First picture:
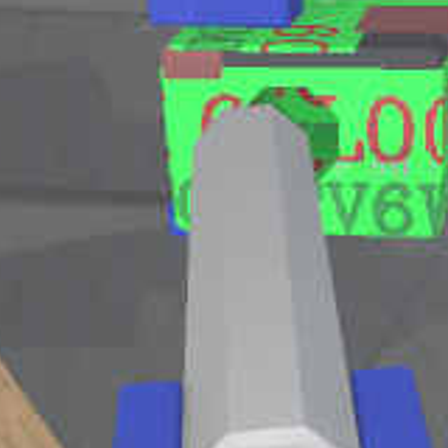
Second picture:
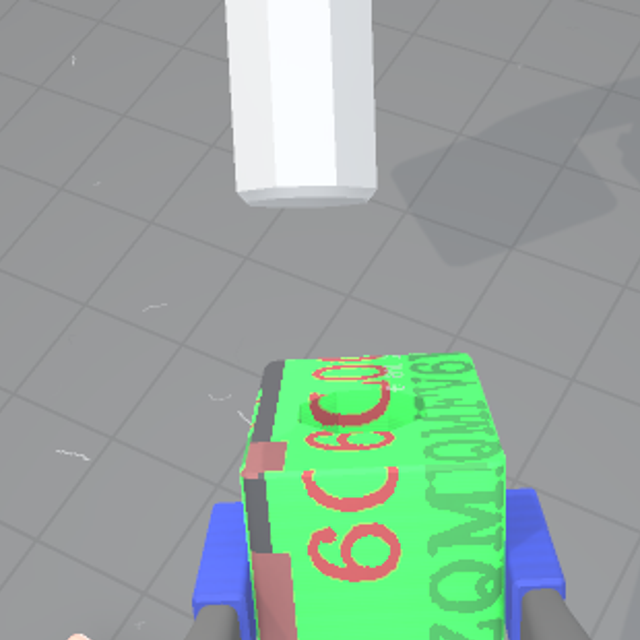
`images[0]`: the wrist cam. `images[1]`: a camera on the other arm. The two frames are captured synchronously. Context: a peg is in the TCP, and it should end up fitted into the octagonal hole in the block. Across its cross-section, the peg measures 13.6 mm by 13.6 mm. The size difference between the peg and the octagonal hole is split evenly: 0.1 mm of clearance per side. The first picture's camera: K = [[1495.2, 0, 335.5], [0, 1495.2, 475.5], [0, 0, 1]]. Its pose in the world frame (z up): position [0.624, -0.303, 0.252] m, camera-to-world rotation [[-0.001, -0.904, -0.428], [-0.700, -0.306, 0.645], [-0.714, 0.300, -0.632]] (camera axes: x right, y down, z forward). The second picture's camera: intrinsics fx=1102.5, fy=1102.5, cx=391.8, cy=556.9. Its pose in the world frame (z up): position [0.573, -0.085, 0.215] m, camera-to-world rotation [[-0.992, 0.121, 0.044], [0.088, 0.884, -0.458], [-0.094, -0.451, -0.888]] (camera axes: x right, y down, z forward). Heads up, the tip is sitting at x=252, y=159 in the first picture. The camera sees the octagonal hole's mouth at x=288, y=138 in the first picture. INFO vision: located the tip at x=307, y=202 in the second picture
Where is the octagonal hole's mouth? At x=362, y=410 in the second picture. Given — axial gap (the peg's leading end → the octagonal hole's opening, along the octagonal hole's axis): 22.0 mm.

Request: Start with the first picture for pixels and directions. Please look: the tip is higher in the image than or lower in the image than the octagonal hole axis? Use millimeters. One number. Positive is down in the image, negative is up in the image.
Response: -4.4
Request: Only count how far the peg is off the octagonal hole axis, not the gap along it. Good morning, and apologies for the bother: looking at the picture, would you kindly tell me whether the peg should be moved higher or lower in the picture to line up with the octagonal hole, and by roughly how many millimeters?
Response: Lower, by 4.4 mm
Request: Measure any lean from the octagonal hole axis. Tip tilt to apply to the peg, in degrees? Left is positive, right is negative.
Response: -14°
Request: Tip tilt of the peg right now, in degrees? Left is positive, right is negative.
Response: +14°
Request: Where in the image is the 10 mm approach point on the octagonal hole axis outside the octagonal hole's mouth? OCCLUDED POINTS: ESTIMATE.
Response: x=273, y=162
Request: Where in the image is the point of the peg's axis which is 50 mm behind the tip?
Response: x=264, y=341
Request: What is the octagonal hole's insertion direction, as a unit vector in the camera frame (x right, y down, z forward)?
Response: [0.17, -0.50, 0.85]
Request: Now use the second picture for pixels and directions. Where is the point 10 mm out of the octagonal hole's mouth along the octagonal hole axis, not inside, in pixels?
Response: x=357, y=319
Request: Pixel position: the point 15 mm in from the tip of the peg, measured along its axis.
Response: x=300, y=40
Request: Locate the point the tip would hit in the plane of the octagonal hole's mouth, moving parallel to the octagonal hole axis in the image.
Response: x=322, y=411
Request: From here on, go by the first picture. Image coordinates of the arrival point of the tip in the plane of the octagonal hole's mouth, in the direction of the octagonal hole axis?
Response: x=287, y=105
